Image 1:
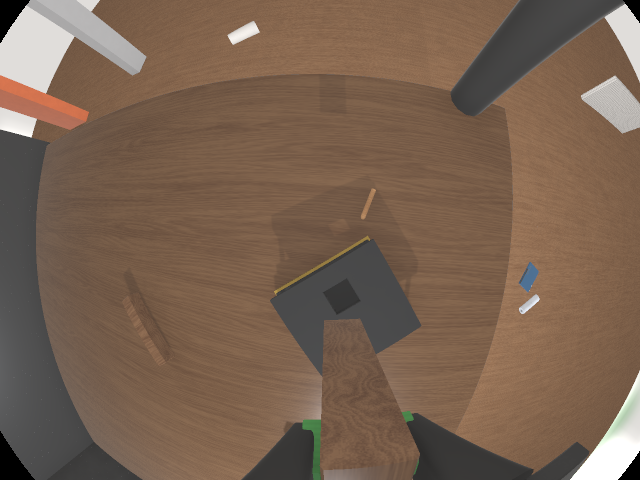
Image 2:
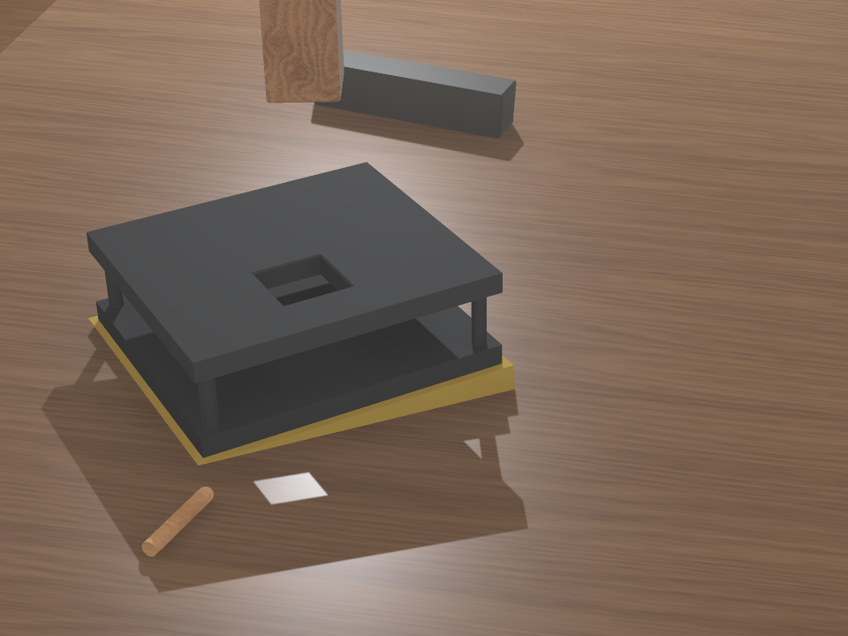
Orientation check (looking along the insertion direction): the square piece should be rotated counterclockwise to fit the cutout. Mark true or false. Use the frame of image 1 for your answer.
True
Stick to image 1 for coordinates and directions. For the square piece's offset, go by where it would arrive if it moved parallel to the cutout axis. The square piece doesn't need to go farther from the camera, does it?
No, it doesn't.
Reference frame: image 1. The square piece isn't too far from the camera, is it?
Yes, it is.
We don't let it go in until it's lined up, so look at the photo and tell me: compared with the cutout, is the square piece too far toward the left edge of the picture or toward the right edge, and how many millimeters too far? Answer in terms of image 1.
Toward the left edge, 6 mm
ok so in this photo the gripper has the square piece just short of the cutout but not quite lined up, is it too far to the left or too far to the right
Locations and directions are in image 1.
too far to the left
